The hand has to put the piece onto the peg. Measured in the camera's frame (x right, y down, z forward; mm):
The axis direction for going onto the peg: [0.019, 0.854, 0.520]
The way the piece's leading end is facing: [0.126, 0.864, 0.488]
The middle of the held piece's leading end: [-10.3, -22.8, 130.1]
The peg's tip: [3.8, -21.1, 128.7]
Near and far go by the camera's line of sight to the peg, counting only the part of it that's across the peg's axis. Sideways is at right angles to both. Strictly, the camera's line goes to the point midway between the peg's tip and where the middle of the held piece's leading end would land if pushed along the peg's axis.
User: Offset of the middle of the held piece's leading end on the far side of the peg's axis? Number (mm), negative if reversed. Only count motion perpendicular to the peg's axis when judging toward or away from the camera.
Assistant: 2.6

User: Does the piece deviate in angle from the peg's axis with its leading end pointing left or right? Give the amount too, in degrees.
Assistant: 6° right

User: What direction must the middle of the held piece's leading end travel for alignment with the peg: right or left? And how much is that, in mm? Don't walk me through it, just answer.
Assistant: 14.0 mm right

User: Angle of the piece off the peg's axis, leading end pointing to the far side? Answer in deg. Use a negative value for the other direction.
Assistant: -2
